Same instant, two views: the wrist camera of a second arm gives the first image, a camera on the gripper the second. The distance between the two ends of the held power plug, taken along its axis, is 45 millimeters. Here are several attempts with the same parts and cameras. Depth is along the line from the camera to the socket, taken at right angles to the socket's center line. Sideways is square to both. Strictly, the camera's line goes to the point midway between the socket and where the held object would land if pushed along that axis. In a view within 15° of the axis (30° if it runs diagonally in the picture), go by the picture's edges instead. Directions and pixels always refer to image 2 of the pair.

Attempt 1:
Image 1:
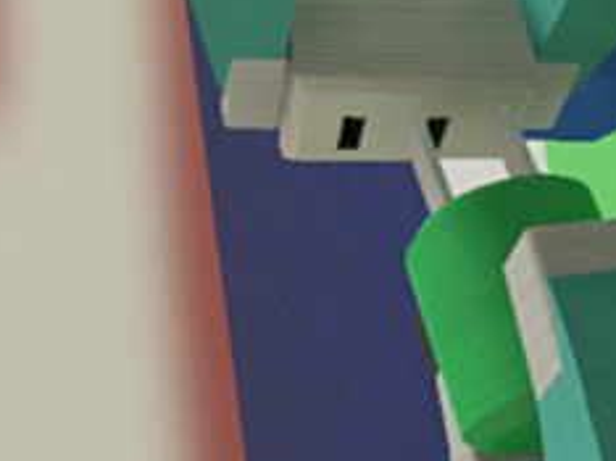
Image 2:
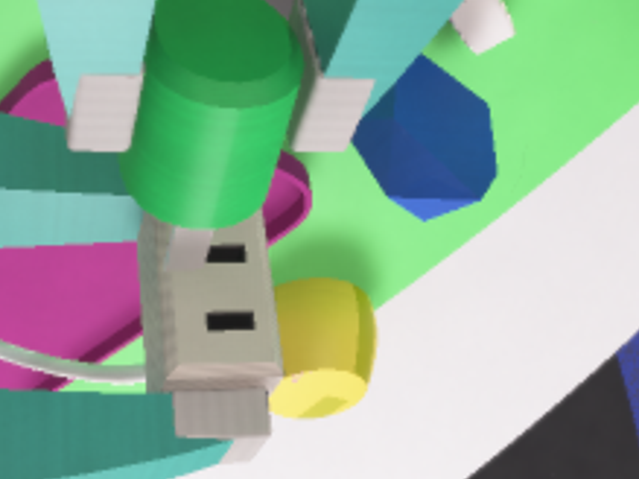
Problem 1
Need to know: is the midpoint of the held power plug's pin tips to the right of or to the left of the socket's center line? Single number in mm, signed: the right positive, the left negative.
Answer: -10.9
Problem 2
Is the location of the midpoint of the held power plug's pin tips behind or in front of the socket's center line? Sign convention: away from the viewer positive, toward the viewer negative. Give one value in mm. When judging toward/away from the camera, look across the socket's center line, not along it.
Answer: 2.6
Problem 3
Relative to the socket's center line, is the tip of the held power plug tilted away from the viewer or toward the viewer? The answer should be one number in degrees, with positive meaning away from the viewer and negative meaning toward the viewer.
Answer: -9.2

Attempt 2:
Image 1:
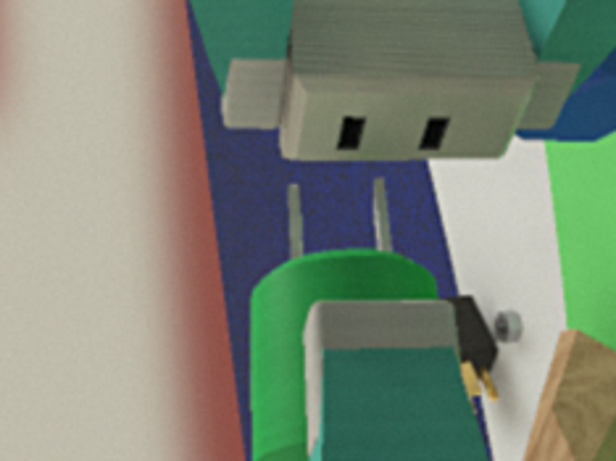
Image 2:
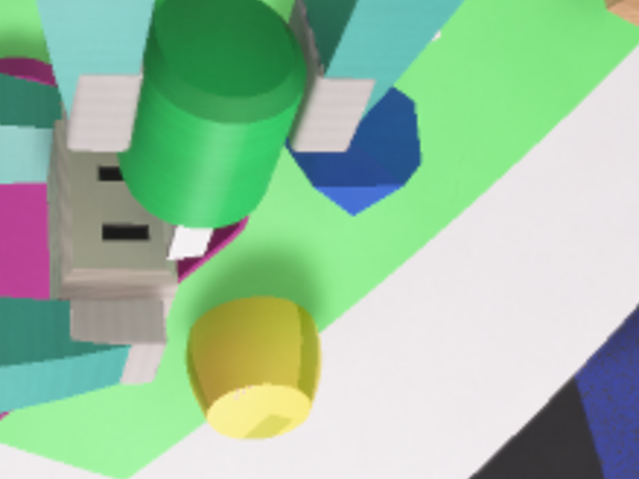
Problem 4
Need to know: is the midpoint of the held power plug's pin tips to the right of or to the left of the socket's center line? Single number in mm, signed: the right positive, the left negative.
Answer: 9.6
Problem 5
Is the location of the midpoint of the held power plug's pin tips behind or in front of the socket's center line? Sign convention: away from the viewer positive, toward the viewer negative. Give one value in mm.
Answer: -5.4
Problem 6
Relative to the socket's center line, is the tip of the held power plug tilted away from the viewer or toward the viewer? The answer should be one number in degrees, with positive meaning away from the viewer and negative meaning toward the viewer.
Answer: 1.2

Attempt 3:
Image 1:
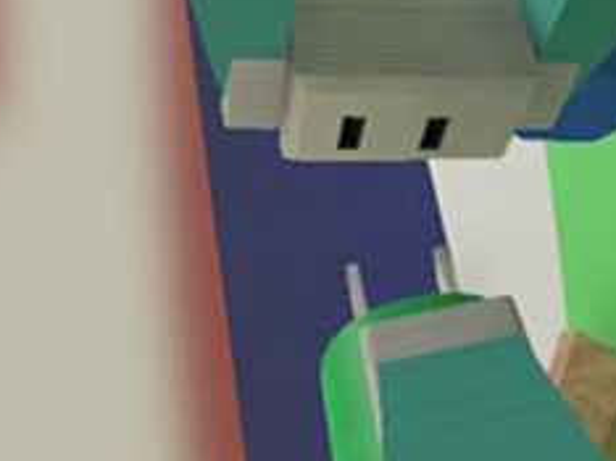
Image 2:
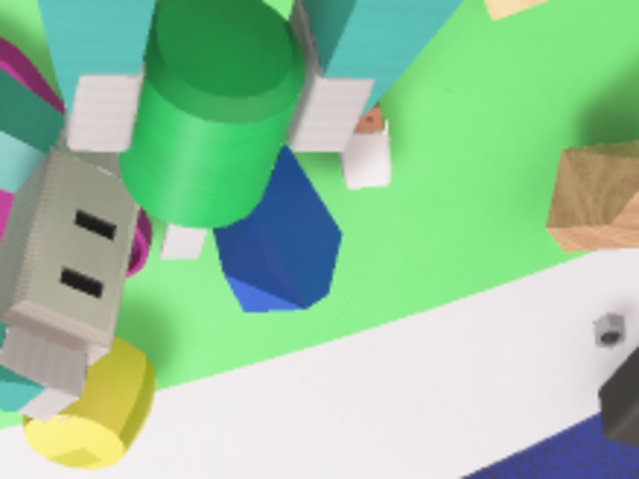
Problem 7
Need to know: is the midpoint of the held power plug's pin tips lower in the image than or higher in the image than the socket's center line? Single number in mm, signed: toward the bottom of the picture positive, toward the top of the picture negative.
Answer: 6.4
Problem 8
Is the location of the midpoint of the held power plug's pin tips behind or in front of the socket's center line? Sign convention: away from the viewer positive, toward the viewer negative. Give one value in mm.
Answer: 3.4
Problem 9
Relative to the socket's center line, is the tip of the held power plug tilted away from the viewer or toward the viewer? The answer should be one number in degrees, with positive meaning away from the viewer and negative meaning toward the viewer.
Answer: 10.1
